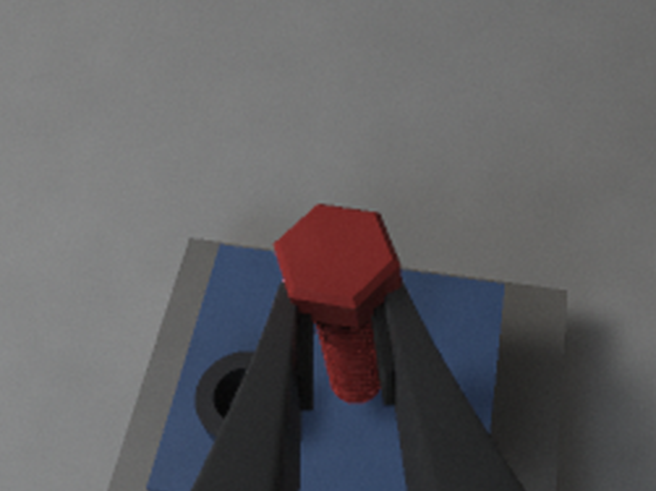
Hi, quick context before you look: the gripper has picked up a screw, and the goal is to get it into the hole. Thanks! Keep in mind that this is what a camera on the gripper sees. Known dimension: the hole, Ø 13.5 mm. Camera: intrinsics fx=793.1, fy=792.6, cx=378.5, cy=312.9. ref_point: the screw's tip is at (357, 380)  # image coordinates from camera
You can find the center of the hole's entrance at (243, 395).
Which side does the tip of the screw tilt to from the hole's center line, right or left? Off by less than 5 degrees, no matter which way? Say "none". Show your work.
Tip at (357, 380)
50 mm back along its center line: (337, 261)
If it were straight, that would be at (349, 263)
The difference has a component of 11.1 px left
At about 5.99 px/mm, that's 11.1 / 5.99 = 1.9 mm
Its tail end leans asin(1.9 / 50) = 2° that way, so its tip points right
So: none
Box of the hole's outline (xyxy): [213, 367, 274, 424]
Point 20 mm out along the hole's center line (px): (228, 358)
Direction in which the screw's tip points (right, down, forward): [0.04, 0.47, 0.88]
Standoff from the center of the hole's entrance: 0.4 mm
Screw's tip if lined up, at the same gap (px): (243, 394)
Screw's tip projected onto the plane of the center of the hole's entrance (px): (357, 381)
